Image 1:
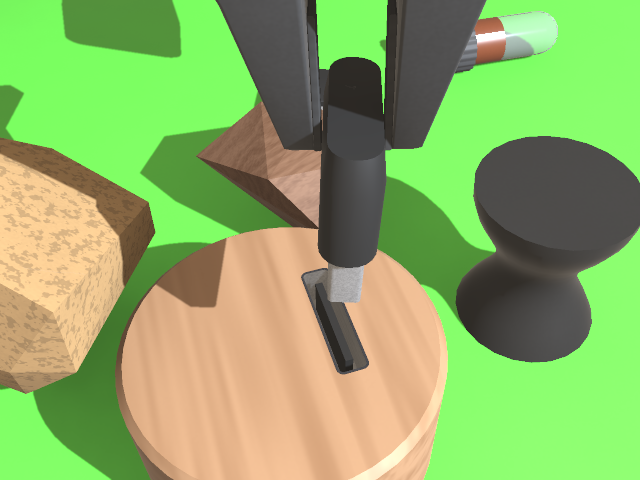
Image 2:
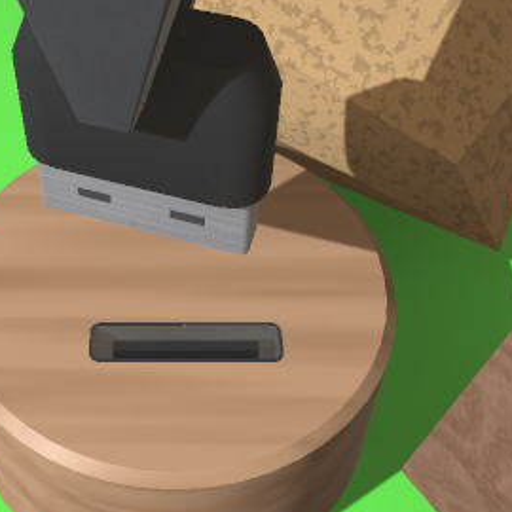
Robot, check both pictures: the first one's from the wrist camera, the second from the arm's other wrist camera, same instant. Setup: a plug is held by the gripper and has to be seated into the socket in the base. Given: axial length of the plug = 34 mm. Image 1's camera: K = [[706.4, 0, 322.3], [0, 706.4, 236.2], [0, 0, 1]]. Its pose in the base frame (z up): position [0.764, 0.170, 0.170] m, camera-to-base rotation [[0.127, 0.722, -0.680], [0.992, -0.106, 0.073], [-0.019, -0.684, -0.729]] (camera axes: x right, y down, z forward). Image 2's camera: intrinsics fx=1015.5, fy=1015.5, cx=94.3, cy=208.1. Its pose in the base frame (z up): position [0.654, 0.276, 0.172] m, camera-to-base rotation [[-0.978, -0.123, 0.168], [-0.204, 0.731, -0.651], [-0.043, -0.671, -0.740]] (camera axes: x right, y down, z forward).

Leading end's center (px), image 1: (344, 244)
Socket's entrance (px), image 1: (333, 317)
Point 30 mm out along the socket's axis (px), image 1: (332, 229)
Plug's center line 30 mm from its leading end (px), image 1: (354, 122)
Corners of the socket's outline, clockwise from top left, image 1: (302, 275), (327, 268), (367, 365), (340, 373)
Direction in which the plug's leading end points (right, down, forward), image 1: [-0.03, 0.68, 0.73]
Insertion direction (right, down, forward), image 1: [0.02, 0.68, 0.73]
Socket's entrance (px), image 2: (185, 342)
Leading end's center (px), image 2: (148, 214)
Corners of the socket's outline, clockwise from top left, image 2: (93, 325), (277, 325), (280, 358), (92, 358)
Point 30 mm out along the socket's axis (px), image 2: (190, 218)
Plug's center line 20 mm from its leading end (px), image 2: (145, 112)
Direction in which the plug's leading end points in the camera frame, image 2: [0.06, 0.63, 0.77]
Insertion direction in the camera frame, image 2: [0.04, 0.67, 0.74]
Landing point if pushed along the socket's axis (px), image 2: (149, 345)
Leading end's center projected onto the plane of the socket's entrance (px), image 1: (343, 336)

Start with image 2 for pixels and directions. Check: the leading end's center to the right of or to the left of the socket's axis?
Left

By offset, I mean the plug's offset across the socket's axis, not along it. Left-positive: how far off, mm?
5.8 mm

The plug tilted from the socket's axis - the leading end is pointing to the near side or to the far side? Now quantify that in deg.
Far side, 3°

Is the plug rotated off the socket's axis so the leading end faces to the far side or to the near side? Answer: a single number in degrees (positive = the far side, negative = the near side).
3

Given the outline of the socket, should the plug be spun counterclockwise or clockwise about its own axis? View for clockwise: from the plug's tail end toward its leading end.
Counterclockwise

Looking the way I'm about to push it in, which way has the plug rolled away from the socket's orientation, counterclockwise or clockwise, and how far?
Clockwise, 19°.

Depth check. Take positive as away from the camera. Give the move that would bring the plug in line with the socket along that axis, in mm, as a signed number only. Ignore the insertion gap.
+0.8

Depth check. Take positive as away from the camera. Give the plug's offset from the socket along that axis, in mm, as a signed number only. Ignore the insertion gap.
-0.8

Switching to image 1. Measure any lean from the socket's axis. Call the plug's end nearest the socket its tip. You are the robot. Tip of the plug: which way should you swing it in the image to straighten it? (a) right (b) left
a
